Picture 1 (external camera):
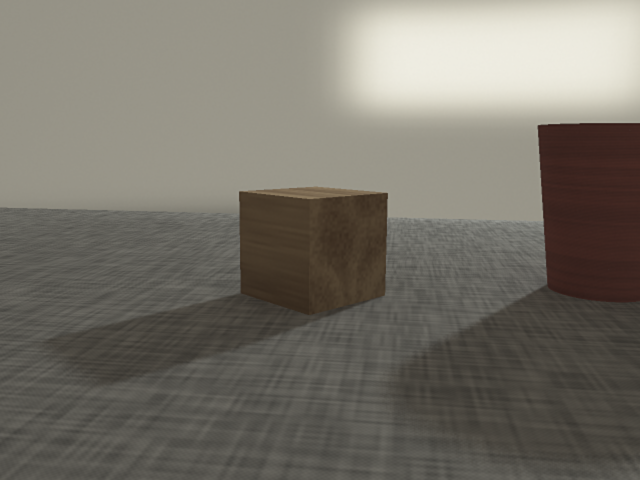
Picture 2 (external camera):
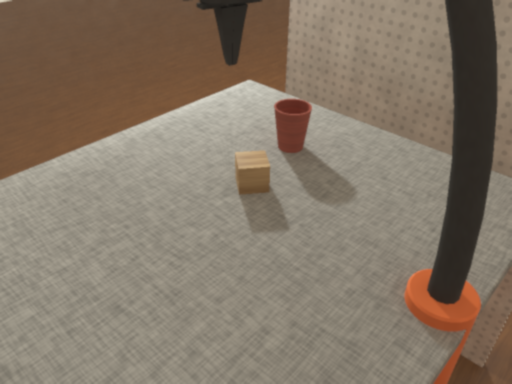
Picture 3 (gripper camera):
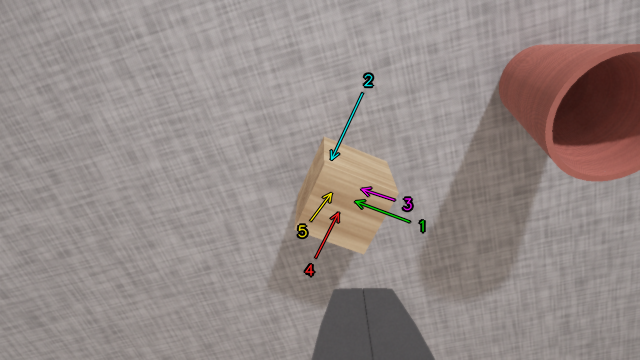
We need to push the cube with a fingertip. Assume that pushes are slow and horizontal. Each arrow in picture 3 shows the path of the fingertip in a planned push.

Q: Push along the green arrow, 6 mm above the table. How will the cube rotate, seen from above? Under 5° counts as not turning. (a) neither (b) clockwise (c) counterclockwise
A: b
